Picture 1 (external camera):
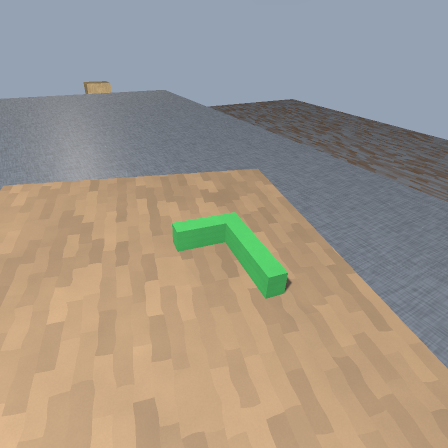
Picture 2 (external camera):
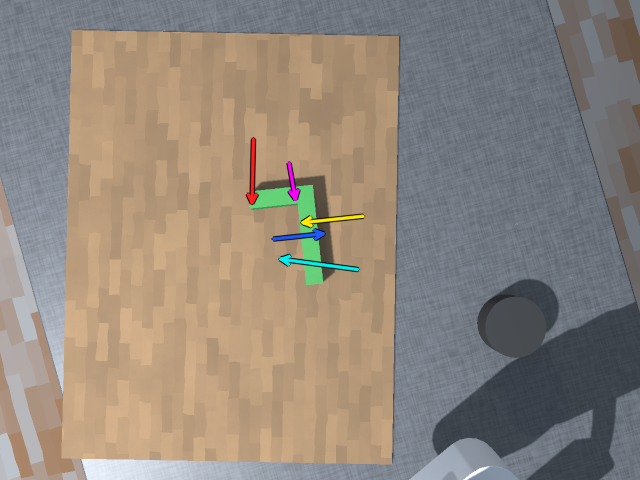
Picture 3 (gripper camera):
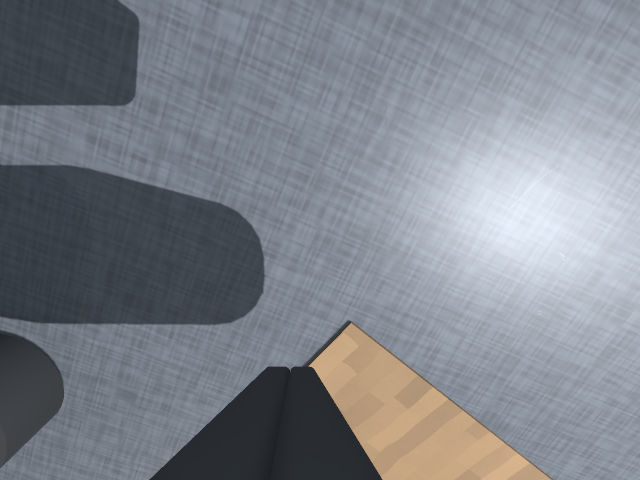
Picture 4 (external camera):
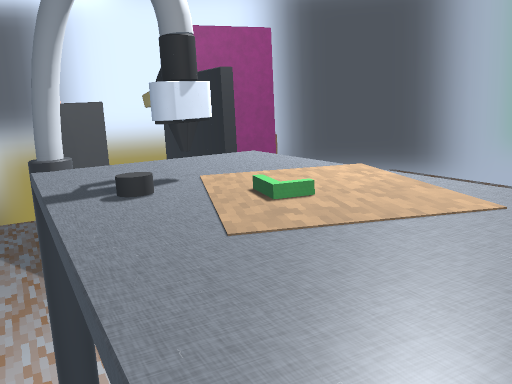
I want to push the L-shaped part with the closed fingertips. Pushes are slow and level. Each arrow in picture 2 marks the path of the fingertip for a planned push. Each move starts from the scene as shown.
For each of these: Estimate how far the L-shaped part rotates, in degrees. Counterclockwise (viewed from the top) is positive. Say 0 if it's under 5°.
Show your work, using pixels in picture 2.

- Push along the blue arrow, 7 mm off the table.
Center of mass: [297, 223]
Path: [273, 238] to [323, 233]
Looking along the push, its line passes 12 mm right of the center of mass.
Pushing on the right turns it counterclockwise.
Answer: 26

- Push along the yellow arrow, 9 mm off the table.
Center of mass: [297, 223]
Path: [362, 216] to [302, 222]
The line of the push goes through the center of mass.
That leaves almost no lever to turn it.
Answer: 0

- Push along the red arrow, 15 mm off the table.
Center of mass: [297, 223]
Path: [253, 139] to [252, 202]
Looking along the push, its line passes 41 mm right of the center of mass.
Pushing on the right turns it counterclockwise.
Answer: 15
